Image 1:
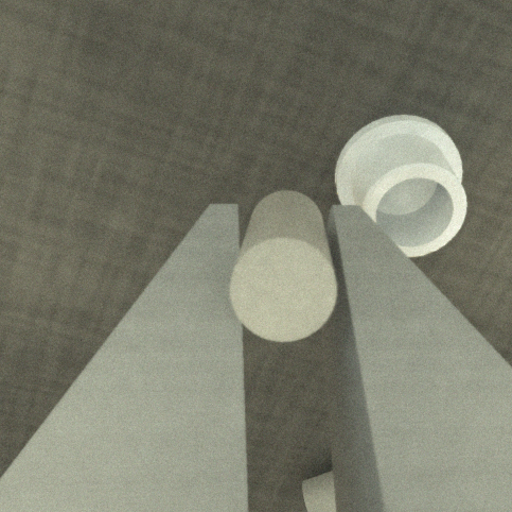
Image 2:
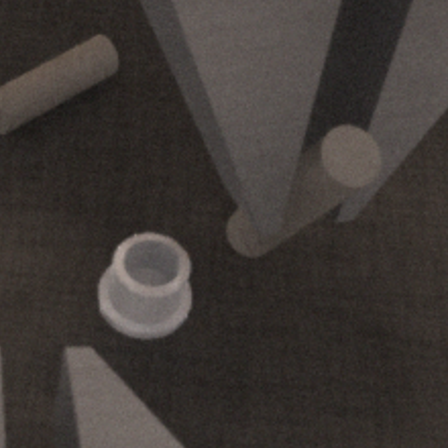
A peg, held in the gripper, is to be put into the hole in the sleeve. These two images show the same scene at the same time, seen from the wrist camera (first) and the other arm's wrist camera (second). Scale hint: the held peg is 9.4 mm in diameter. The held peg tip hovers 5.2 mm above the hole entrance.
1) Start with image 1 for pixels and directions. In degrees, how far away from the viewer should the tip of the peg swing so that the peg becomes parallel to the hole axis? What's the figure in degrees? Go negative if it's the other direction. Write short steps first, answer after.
If it were straight, the peg would be seen about 30° from end-on
It's seen about 10° from end-on
Its tail end leans 30 - 10 = 20° toward the viewer, so its tip points away from the viewer
Answer: -20
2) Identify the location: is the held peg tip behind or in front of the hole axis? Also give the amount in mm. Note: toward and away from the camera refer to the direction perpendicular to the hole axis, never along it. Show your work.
Image 1: tip at [286, 227], hole at [414, 213]
Image 2: tip at [250, 232], hole at [151, 263]
Let g be the gap along the axis, d the offset away from image 1's camera, and s the offset to the right in image 1
s ≈ -16.5 mm
In image 1 it looks -4.9 mm out along the axis: 0.53 g + 0.84 d + 0.12 s = -4.9
In image 2 it looks 16.2 mm across the axis (right is positive): -0.73 d - 0.68 s = 16.2
Solving: g = 5.3 mm, d = -6.8 mm
Answer: In front, 6.8 mm
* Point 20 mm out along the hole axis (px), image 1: [452, 298]
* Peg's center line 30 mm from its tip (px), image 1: [283, 283]
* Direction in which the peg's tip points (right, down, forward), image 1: [0.00, -0.17, 0.99]
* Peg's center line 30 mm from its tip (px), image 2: [342, 162]
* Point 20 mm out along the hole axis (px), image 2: [168, 191]
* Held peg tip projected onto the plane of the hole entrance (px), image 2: [243, 249]
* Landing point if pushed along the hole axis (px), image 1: [283, 207]
